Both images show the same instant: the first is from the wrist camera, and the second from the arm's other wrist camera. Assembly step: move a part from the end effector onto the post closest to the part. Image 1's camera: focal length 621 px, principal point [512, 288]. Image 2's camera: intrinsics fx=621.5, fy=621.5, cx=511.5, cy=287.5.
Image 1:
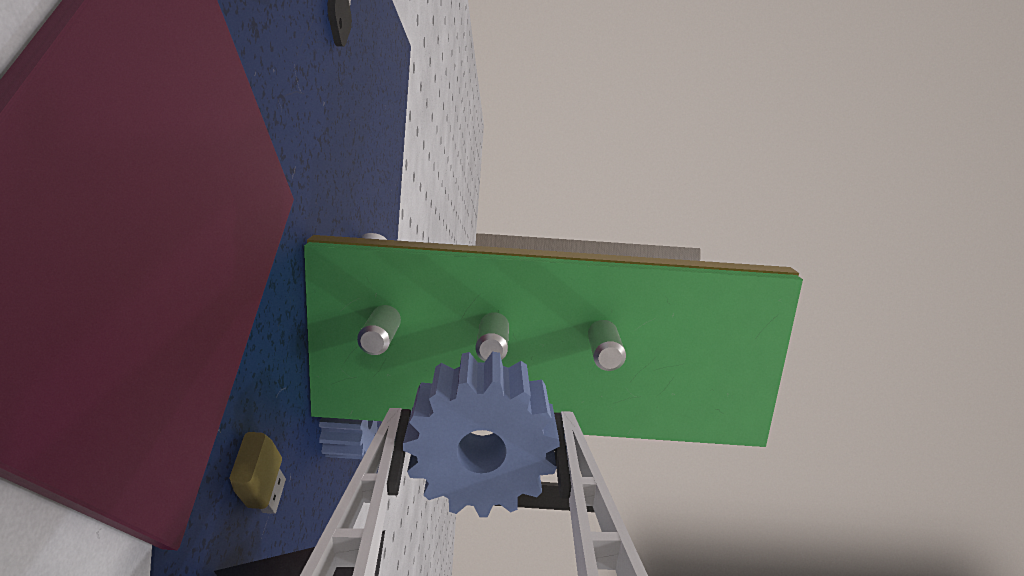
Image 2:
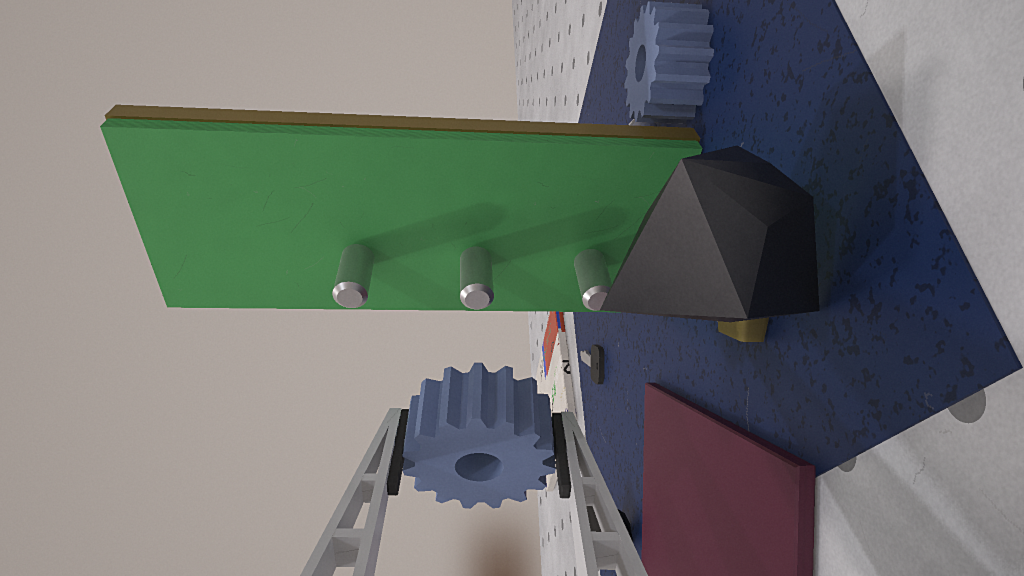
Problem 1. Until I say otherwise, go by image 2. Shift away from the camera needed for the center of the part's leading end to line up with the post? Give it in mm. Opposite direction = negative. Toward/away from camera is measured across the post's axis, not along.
-0.8

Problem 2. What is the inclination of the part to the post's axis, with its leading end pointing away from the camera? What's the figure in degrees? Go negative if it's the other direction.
-0.2

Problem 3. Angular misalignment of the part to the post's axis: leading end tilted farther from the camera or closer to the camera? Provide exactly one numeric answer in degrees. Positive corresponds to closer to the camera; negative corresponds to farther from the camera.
0.2

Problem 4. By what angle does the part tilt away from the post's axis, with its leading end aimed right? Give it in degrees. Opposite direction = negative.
3.0

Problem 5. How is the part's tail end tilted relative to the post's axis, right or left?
Left
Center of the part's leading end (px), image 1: [482, 415]
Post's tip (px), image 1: [491, 350]
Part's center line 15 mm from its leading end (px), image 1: [481, 446]
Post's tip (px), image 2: [477, 299]
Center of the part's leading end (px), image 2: [480, 411]
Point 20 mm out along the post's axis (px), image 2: [478, 342]
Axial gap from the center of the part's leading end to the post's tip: 45.6 mm
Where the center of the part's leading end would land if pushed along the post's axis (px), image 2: [477, 301]
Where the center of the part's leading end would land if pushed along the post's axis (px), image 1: [491, 348]
